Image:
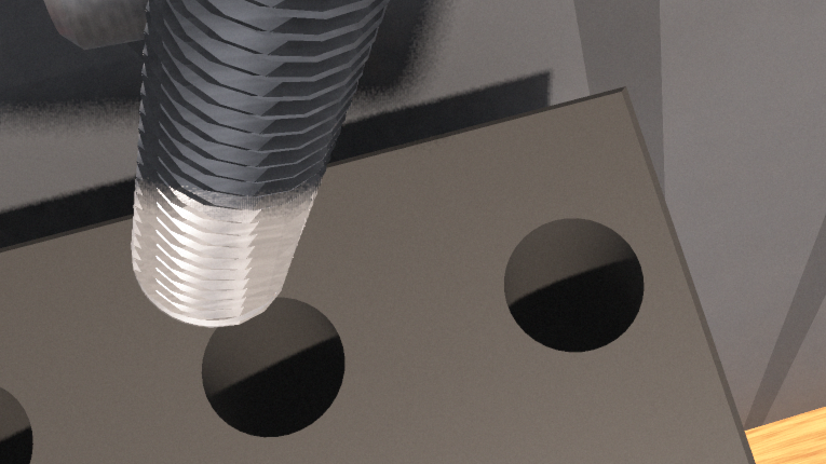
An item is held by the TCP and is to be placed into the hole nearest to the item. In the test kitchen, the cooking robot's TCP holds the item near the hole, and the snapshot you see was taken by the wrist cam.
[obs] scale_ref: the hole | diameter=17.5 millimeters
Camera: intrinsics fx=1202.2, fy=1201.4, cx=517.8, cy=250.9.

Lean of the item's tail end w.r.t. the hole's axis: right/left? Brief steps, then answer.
Tip at (210, 258)
30 mm back along its center line: (241, 115)
If it were straight, that would be at (116, 140)
The difference has a component of 116.2 px right
At about 12.55 px/mm, that's 116.2 / 12.55 = 9.3 mm
Its tail end leans asin(9.3 / 30) = 18° that way, so its tip points left
Answer: right
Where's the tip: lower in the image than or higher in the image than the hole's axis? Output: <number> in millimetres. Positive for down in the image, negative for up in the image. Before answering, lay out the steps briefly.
Tip at (210, 258), hole at (273, 366)
Gap along the axis ≈ 26.5 mm
Pushed straight in, it lands at (262, 324)
Its miss has a component of 41.7 px up in the image
Scale that way ≈ 7.96 px/mm
Offset = 41.7 / 7.96 = 5.2 mm
Answer: -5.2
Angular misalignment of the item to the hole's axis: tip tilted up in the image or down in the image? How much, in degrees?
down, 6°
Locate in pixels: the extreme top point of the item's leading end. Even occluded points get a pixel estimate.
(215, 194)
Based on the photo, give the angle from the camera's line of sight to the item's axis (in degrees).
23°
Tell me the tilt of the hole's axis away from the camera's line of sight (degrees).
17°
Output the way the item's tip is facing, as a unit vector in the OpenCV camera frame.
[-0.31, 0.39, 0.87]
